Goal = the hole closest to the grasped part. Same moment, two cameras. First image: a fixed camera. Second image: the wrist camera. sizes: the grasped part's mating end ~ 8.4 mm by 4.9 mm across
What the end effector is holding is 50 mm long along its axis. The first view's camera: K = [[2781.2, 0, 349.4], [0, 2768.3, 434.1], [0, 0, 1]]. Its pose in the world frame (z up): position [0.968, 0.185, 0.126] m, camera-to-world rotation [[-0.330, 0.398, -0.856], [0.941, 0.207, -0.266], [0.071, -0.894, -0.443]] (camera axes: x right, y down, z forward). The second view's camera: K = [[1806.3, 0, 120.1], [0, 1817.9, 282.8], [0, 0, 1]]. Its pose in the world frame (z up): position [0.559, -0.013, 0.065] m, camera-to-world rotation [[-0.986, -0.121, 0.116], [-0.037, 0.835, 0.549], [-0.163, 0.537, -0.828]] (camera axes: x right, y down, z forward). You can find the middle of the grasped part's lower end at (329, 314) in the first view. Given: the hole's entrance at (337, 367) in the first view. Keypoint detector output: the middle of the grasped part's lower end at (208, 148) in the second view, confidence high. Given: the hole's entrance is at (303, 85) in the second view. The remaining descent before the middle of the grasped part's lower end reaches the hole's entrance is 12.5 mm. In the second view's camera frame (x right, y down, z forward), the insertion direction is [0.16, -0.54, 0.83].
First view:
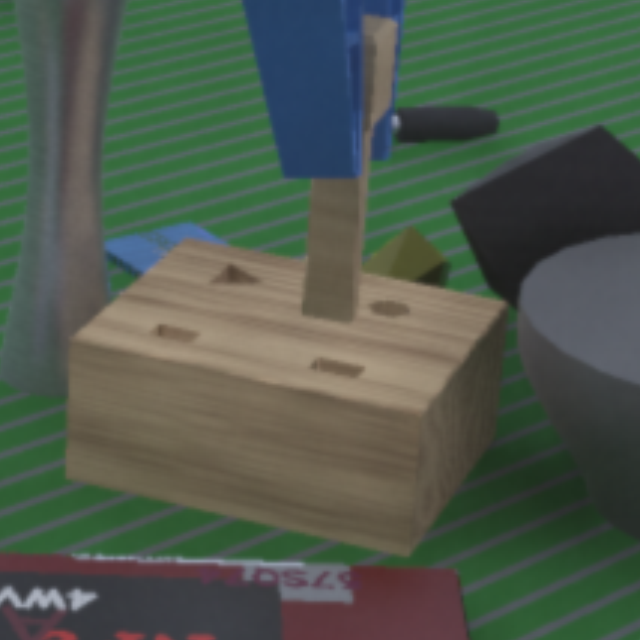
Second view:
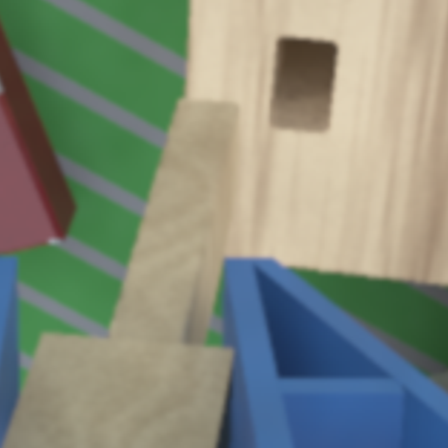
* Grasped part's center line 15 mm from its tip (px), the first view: (335, 229)
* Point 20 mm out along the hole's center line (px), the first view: (345, 258)
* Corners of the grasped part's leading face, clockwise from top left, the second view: (177, 98), (240, 102), (238, 197), (177, 192)
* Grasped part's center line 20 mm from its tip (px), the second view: (172, 285)
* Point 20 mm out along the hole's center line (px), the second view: (281, 205)
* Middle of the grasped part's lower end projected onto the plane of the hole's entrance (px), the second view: (226, 77)
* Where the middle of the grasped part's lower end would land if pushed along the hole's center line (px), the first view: (324, 382)
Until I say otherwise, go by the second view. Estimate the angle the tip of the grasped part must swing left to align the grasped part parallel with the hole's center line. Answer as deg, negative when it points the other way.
0
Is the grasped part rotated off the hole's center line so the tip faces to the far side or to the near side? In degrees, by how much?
0°
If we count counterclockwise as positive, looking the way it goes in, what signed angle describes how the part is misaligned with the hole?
3°
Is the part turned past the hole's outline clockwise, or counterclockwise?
counterclockwise
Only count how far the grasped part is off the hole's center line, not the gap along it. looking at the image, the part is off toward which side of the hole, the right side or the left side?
the left side
